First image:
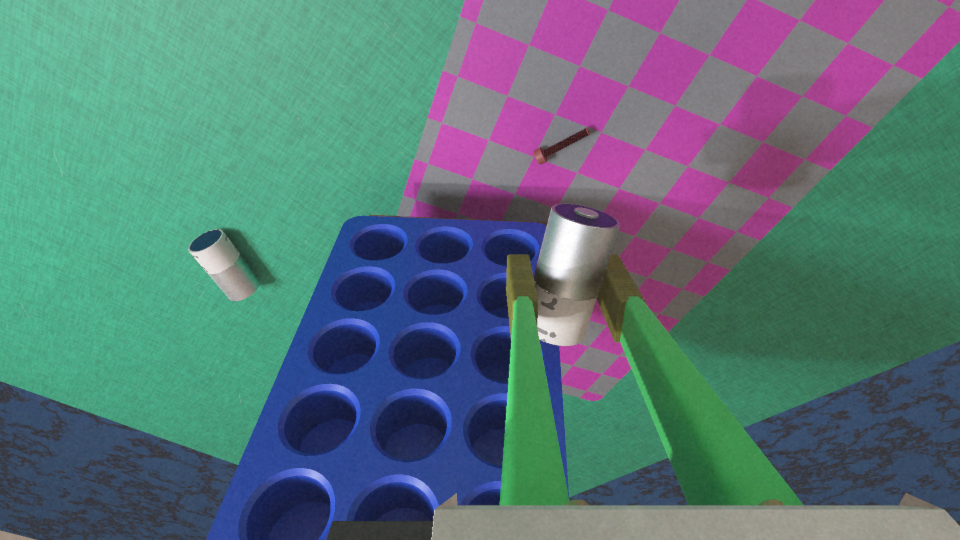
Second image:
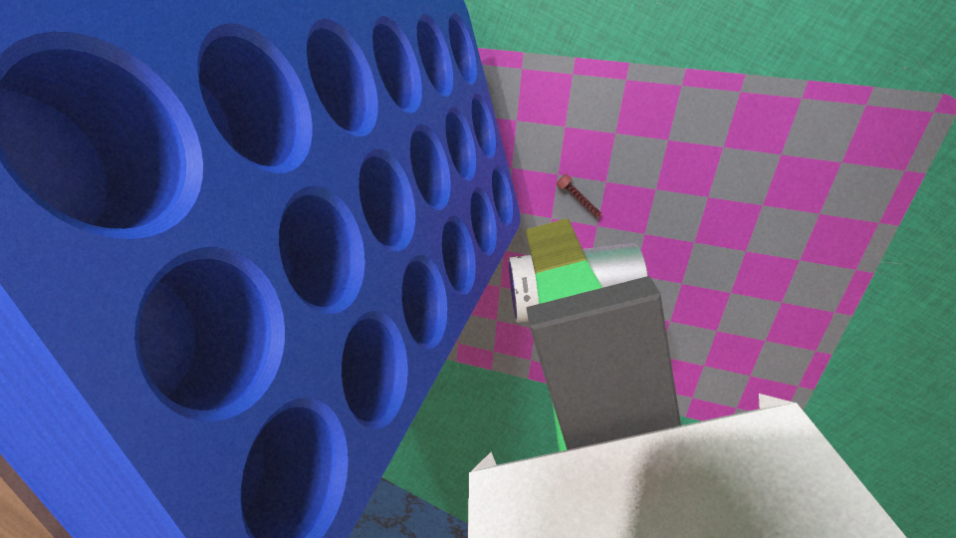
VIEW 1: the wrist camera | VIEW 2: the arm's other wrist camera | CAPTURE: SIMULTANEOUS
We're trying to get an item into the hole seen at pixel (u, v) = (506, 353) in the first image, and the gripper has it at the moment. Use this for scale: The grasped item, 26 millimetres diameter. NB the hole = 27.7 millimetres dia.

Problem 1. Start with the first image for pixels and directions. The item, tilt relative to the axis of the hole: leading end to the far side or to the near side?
Near side
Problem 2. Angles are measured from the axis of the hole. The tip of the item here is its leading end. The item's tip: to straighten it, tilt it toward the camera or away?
Away, by 20°.
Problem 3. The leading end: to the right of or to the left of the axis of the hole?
Right
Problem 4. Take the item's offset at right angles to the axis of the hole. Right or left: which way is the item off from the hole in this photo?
It's off to the right.
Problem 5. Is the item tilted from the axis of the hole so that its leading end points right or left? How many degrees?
Left, 8°
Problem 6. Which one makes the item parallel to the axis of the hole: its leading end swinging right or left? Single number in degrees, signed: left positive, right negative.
-8
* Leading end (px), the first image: (552, 328)
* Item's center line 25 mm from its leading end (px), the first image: (568, 274)
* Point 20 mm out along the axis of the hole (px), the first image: (508, 323)
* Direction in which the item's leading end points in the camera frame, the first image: [-0.19, 0.89, 0.41]
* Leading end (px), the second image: (512, 290)
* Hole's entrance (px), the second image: (459, 255)
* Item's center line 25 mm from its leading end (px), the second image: (574, 282)
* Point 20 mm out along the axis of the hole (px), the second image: (507, 248)
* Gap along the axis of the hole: 16.9 mm
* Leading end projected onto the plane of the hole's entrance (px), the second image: (473, 294)
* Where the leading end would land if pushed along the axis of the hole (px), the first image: (549, 353)
